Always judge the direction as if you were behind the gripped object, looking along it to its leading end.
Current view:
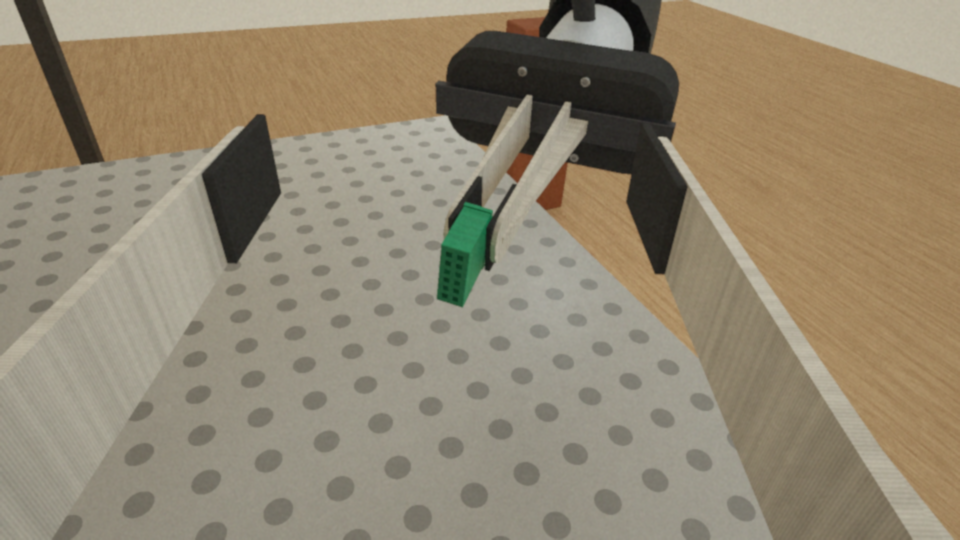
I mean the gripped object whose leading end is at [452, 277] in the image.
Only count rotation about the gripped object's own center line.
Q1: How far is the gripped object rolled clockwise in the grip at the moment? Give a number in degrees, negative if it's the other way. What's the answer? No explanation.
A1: -5

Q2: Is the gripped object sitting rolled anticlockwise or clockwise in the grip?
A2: anticlockwise
